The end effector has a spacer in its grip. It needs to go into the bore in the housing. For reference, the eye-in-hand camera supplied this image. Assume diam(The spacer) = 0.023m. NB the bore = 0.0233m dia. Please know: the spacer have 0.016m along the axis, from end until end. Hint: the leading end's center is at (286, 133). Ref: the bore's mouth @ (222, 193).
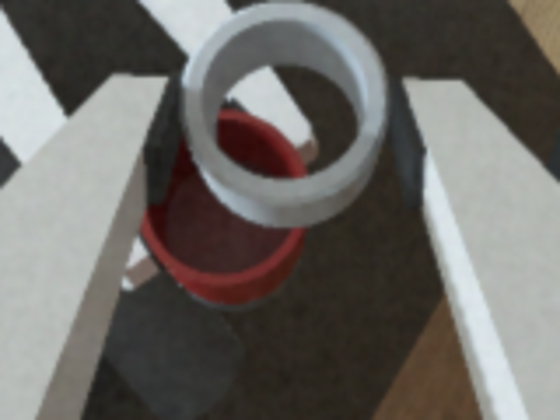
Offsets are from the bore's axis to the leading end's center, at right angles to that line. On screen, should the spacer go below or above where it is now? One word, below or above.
below
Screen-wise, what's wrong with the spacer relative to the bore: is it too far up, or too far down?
It's too far up on the screen.
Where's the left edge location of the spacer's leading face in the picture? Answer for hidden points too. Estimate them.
(195, 134)
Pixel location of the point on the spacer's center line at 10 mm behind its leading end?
(285, 111)
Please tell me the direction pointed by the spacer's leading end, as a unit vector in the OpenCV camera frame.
[0.04, 0.41, 0.91]
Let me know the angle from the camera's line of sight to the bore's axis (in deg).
13
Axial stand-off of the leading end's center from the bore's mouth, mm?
Unclear from nearly end-on: probably 14 to 28 mm. A side view would help.
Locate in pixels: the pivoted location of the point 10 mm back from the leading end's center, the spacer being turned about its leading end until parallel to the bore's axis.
(287, 109)
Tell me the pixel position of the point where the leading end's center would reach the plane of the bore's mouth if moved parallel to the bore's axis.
(286, 180)
